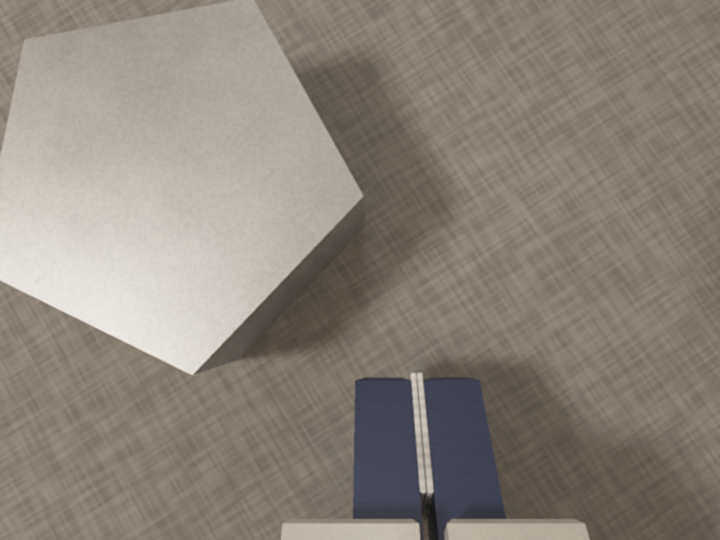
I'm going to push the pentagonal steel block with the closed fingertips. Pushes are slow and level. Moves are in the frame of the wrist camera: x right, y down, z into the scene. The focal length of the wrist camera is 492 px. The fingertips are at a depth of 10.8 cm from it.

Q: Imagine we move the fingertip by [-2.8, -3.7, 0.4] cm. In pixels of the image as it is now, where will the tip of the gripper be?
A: [290, 224]

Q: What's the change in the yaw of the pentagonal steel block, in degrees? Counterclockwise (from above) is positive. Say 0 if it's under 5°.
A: 7
